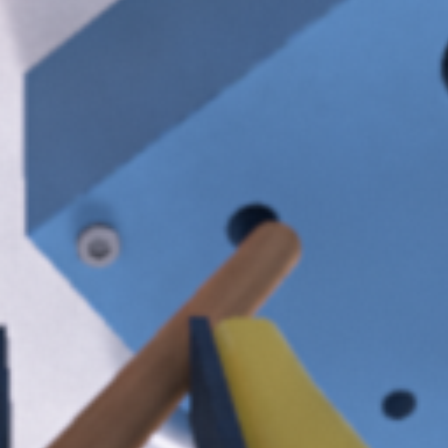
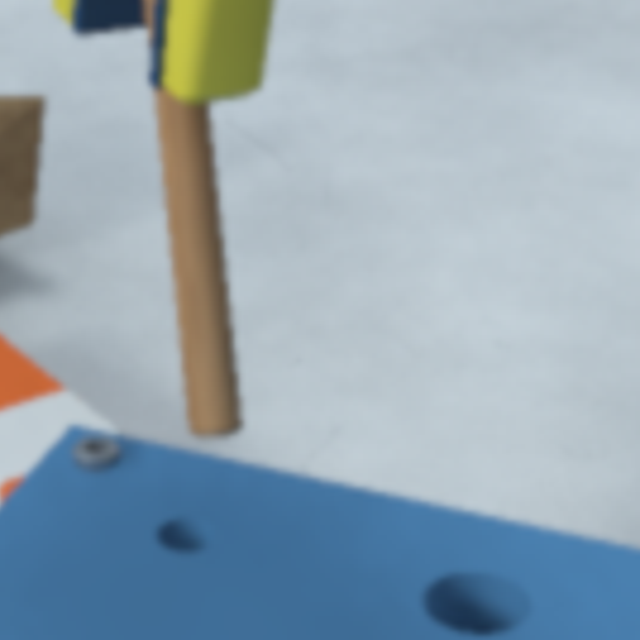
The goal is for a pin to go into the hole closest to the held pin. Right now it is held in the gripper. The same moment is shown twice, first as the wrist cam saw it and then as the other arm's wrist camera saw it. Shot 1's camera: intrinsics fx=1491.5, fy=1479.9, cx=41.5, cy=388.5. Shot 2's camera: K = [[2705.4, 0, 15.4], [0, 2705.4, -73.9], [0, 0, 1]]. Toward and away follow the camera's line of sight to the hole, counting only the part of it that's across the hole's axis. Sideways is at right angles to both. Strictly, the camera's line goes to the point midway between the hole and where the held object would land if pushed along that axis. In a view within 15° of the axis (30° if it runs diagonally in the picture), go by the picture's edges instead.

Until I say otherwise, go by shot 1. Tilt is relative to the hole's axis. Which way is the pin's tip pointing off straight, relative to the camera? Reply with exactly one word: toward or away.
away
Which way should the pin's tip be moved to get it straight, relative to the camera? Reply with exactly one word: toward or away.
toward
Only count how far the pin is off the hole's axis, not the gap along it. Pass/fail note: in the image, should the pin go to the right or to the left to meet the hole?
To the left
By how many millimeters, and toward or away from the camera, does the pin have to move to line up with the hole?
2.6 mm away from the camera.
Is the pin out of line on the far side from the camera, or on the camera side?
On the camera side, 2.6 mm.
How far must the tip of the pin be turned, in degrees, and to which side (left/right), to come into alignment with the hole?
20 degrees, left
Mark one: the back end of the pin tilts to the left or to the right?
left
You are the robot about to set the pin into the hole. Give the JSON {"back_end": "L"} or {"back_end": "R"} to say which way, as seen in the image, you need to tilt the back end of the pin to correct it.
{"back_end": "R"}
